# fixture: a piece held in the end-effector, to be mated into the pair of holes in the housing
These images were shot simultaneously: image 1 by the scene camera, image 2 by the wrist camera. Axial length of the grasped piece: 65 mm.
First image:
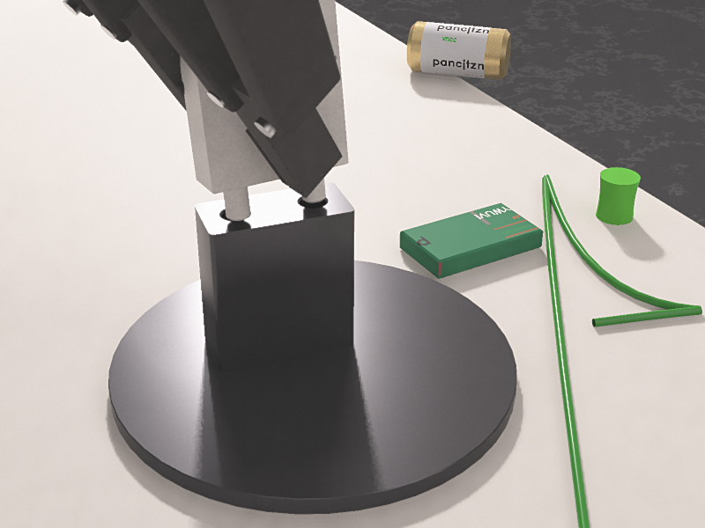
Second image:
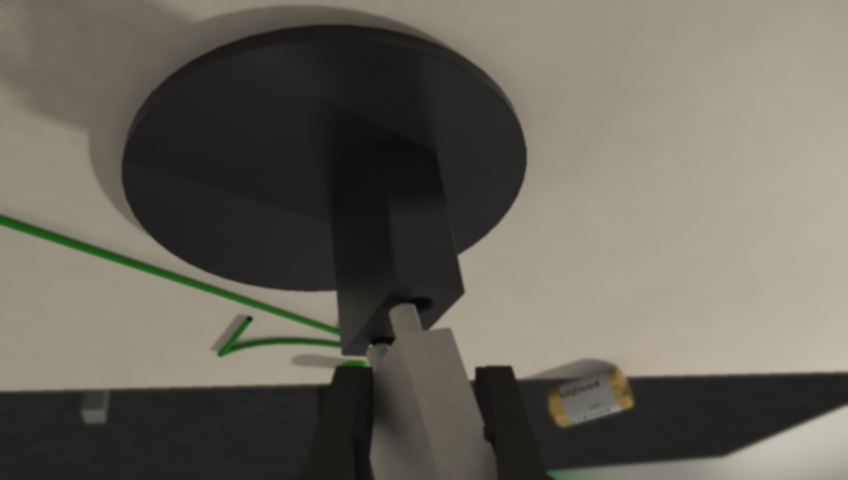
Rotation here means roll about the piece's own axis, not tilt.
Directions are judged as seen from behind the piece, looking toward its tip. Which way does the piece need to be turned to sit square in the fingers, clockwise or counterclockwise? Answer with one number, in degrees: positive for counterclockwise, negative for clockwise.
20
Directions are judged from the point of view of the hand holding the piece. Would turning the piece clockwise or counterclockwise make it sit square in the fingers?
Counterclockwise
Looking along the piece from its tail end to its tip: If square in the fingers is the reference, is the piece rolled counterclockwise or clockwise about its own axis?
Clockwise
